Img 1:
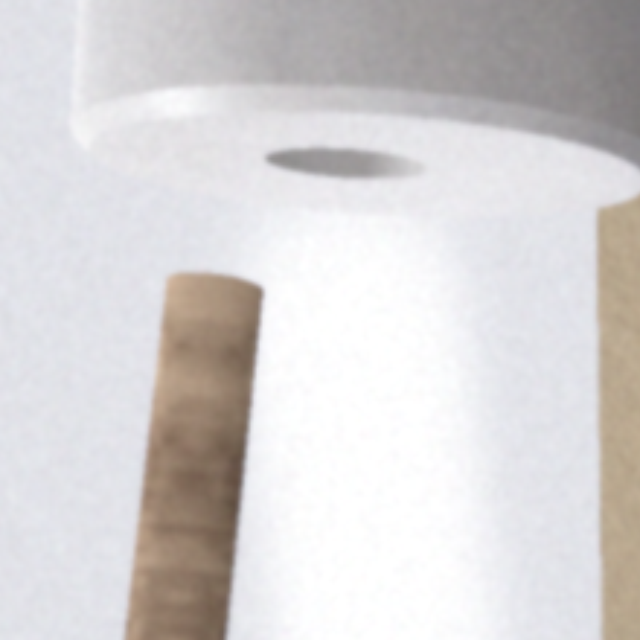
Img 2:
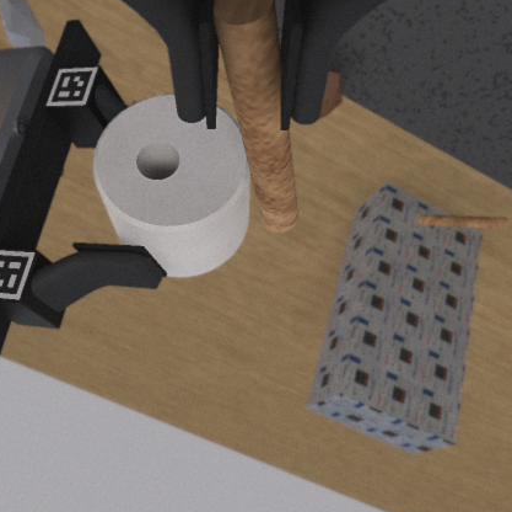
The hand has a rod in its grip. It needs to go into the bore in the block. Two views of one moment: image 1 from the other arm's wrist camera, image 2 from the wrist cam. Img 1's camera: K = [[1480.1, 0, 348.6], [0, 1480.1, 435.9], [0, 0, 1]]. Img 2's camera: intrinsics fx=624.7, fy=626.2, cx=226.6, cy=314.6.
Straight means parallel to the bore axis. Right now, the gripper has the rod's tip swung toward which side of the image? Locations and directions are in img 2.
Right
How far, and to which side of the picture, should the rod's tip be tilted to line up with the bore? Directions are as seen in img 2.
8° to the left
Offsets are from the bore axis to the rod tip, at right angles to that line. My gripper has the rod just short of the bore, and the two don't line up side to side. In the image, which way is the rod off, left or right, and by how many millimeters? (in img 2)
Right, 30.6 mm
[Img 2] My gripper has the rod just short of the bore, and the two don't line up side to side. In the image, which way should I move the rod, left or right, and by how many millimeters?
Left, 30.6 mm
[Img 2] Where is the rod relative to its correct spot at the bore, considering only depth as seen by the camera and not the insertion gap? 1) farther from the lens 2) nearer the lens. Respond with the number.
2
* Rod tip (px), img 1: [215, 284]
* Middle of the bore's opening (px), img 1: [346, 164]
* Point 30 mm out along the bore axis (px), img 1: [319, 586]
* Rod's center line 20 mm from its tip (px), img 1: [191, 493]
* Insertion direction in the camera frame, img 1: [0.06, -1.00, 0.00]
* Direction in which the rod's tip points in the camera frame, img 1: [0.10, -0.99, 0.14]
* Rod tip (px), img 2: [279, 215]
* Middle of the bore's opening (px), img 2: [158, 160]
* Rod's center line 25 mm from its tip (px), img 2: [270, 162]
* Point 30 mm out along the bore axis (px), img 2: [141, 88]
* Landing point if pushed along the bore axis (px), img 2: [278, 225]
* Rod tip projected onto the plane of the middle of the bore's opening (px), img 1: [219, 224]
